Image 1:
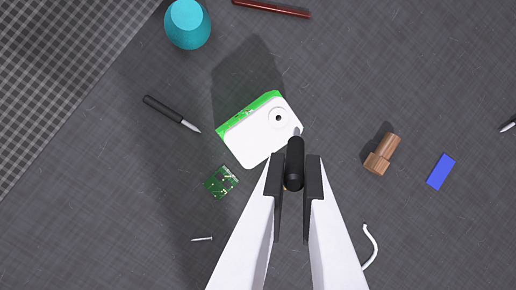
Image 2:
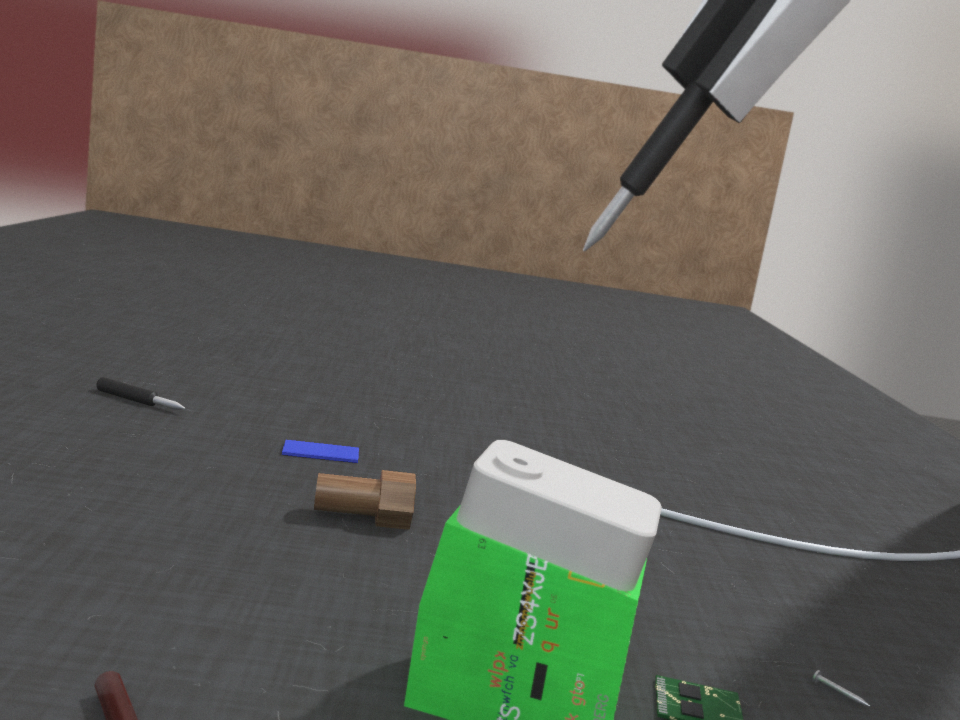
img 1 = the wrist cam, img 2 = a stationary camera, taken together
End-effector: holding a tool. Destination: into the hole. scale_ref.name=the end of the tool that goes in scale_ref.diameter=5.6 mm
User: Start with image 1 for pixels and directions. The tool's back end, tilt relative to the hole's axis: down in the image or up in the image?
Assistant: down

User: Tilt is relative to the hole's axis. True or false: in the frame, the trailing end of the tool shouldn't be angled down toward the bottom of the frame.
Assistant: True

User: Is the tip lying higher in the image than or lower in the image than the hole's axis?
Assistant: higher

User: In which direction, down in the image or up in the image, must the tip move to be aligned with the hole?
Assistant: down

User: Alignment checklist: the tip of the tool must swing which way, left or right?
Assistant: left

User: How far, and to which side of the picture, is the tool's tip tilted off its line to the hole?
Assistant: 11° to the right

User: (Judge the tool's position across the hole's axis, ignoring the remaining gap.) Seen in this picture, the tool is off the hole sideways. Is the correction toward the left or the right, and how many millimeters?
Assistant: Toward the left, 1.6 mm
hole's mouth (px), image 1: (278, 117)
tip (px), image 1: (296, 126)
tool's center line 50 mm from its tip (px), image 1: (295, 158)
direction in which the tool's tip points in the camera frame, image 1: [0.13, -0.42, 0.90]
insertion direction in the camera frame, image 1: [-0.07, -0.18, 0.98]
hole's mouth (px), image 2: (520, 461)
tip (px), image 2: (583, 251)
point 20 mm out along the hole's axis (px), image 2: (536, 415)
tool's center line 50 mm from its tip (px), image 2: (668, 136)
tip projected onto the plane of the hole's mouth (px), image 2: (513, 459)
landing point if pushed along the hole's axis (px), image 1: (280, 115)
